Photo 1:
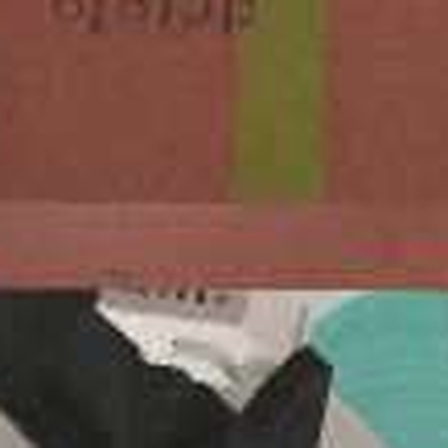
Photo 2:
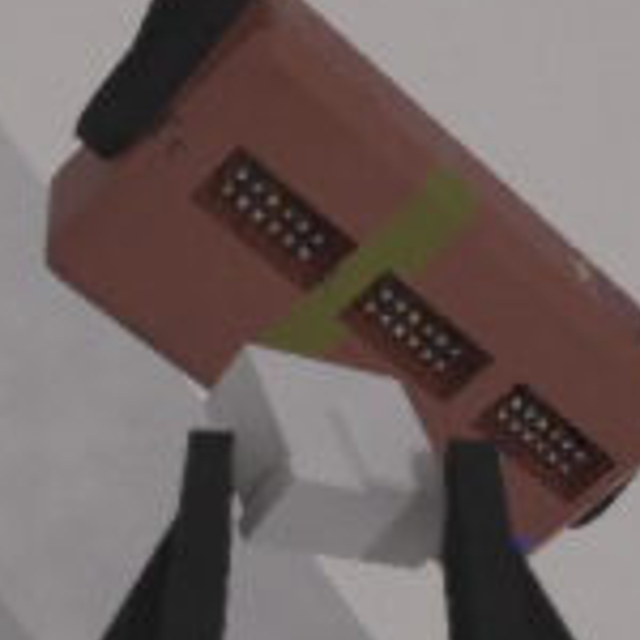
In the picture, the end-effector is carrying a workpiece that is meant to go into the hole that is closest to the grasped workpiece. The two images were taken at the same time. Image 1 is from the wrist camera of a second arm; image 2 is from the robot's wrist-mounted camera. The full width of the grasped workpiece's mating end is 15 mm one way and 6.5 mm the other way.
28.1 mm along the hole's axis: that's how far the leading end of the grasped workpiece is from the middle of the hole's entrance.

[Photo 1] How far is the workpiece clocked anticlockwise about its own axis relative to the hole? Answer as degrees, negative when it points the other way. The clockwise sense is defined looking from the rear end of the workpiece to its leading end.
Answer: +14
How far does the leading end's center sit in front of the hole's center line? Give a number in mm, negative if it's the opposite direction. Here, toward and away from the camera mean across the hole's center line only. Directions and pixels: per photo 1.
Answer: 0
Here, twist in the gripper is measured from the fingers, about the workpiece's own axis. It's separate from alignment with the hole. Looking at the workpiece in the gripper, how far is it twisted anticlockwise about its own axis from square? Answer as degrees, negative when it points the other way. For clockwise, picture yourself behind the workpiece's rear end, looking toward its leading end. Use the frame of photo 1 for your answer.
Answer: -32
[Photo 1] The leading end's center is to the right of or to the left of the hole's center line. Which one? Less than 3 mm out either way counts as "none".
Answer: none
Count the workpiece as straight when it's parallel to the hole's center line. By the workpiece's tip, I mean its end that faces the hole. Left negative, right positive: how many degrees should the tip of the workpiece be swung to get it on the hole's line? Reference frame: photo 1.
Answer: 19°
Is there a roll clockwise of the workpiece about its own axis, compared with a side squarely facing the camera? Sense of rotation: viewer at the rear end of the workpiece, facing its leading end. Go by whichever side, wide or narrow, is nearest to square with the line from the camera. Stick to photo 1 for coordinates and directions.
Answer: yes
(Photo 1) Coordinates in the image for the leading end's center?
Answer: (175,283)
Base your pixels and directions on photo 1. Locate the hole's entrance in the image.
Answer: (151,132)
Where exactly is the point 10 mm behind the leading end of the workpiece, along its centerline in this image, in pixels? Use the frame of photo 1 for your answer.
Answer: (215,322)
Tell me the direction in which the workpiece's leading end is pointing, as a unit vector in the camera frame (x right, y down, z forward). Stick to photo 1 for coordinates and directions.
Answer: [-0.32, -0.58, -0.75]
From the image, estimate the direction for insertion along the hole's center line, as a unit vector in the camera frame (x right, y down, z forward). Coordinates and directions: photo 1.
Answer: [0.00, -0.63, -0.78]
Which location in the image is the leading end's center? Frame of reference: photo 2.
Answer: (301,388)
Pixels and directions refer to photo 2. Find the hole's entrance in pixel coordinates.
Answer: (274,222)
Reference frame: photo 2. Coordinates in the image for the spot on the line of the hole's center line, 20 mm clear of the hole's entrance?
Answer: (294,335)
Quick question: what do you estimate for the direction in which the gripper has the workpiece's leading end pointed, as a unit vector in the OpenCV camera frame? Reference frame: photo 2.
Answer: [-0.30, -0.67, 0.68]
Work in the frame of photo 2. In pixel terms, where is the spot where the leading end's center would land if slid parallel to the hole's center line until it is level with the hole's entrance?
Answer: (273,221)
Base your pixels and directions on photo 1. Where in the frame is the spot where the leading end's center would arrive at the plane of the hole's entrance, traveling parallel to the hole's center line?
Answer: (149,132)
